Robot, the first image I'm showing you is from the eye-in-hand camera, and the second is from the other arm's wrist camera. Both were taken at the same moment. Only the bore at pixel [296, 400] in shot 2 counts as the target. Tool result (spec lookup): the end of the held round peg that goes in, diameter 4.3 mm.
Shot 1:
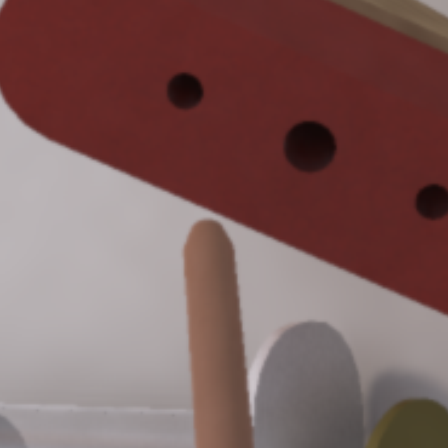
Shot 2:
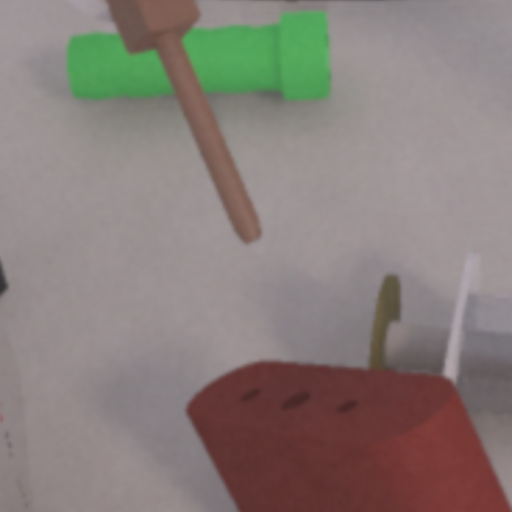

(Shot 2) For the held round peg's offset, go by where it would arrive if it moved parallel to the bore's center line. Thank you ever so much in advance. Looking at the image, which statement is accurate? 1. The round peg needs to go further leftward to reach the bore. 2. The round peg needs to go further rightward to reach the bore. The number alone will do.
1
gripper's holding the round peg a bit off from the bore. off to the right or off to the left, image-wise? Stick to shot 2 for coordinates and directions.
to the right
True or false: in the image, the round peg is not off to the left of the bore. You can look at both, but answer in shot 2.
True
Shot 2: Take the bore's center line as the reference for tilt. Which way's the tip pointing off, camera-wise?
Toward the camera.
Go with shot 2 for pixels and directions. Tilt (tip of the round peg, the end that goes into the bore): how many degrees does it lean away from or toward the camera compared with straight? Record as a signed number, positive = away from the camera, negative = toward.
-20.8°
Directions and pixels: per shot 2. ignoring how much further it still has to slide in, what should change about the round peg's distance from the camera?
make it farther
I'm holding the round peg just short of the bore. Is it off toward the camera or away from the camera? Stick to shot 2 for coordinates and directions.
It's off toward the camera.
